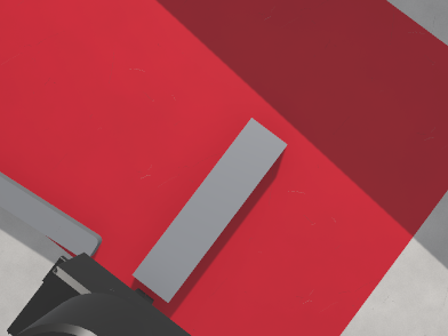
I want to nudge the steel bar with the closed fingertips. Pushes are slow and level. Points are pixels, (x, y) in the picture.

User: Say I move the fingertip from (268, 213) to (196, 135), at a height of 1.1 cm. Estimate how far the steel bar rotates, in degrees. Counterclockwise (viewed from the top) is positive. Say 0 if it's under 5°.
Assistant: 44
